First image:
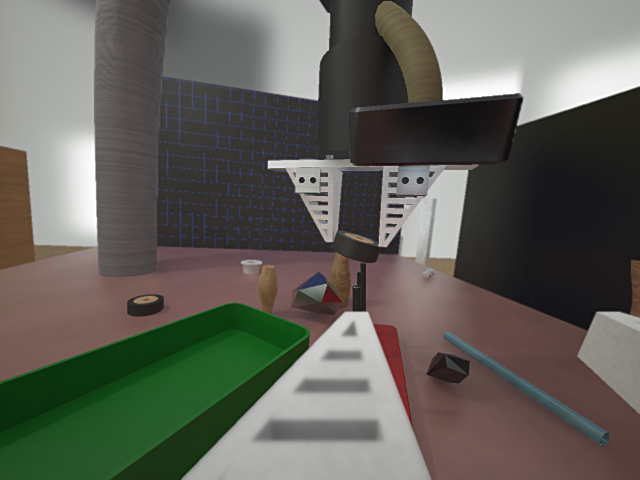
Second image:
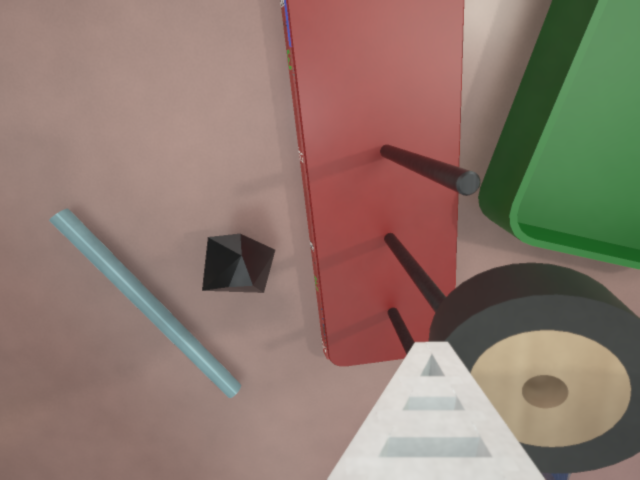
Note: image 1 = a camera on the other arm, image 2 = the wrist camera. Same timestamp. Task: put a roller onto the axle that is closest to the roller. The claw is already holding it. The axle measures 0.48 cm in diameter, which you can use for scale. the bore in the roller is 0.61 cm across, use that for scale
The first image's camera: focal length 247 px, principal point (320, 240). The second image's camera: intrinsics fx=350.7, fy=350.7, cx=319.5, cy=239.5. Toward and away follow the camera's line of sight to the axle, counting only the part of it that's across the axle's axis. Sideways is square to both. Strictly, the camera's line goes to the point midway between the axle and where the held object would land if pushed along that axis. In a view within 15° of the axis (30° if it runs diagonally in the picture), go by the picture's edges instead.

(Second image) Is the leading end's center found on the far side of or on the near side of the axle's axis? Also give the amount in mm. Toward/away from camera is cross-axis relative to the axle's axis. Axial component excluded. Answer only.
3.9 mm to the near side

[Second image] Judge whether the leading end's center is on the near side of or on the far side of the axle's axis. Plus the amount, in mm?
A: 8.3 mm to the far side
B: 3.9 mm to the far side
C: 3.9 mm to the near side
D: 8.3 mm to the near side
C

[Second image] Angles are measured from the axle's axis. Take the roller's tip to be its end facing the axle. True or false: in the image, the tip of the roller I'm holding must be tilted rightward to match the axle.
False

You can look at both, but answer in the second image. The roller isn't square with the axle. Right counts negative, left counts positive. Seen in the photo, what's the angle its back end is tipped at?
14°
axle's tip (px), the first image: (360, 272)
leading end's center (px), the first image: (353, 254)
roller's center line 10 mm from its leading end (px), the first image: (358, 240)
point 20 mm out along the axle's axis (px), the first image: (360, 245)
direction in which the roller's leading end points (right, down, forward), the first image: [-0.27, 0.94, 0.20]
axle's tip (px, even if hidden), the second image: (463, 334)
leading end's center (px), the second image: (522, 343)
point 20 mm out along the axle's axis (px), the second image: (515, 402)
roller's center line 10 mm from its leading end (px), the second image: (540, 382)
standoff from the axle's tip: 14.6 mm
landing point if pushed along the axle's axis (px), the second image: (481, 302)
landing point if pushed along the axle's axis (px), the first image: (354, 274)
